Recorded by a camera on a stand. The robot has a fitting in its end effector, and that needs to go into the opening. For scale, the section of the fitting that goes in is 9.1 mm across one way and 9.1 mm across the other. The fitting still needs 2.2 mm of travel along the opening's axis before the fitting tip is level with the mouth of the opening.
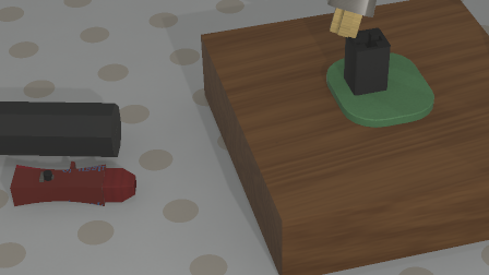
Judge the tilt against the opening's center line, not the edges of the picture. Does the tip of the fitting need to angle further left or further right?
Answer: Further right

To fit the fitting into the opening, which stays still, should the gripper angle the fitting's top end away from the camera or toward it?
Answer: Angle the top end 23 degrees toward the camera.

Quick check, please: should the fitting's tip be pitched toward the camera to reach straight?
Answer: No

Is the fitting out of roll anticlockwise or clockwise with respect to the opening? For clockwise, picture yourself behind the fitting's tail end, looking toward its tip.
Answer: Clockwise
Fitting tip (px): (342, 34)
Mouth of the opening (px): (367, 39)
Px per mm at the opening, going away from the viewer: 1.6
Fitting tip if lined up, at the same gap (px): (368, 34)
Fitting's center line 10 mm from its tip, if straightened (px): (343, 7)
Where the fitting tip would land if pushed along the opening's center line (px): (342, 39)
